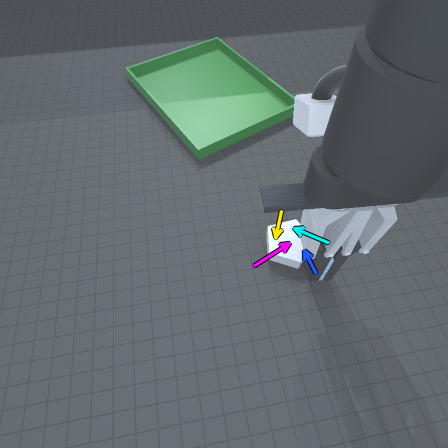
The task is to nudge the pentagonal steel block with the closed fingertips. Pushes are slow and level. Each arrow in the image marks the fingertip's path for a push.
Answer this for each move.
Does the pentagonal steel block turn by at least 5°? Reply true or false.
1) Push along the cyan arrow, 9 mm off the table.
true
